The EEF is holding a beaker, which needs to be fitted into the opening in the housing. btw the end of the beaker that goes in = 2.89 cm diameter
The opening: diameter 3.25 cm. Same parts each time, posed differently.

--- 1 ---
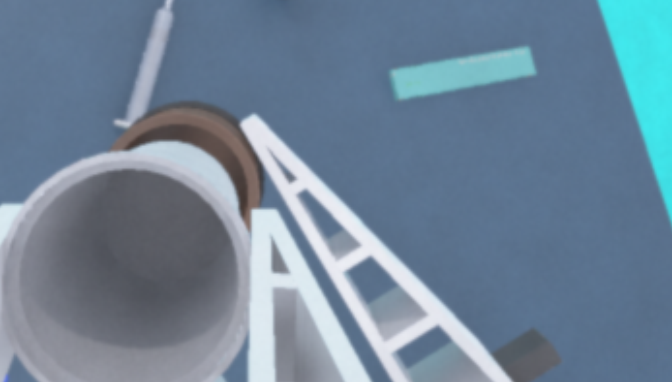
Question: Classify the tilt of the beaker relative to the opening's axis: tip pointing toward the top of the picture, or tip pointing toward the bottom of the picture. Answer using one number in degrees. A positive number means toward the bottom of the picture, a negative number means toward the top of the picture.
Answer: 0
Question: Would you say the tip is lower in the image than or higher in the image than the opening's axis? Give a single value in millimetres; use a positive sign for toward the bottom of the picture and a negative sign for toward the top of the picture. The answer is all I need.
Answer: 0
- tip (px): (167, 212)
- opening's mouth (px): (177, 195)
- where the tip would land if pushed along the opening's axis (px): (177, 195)
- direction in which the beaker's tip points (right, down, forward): [0.01, 0.03, 1.00]

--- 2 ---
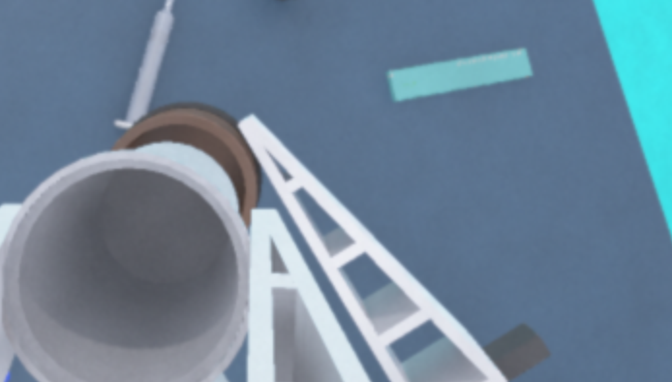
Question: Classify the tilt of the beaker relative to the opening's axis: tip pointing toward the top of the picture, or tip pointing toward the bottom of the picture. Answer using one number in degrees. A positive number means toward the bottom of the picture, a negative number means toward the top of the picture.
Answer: 0
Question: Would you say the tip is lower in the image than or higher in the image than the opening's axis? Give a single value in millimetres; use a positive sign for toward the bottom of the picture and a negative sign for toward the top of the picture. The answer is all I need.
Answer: 0
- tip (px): (167, 214)
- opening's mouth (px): (177, 193)
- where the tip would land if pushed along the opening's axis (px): (179, 193)
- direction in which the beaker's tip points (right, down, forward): [0.01, 0.03, 1.00]
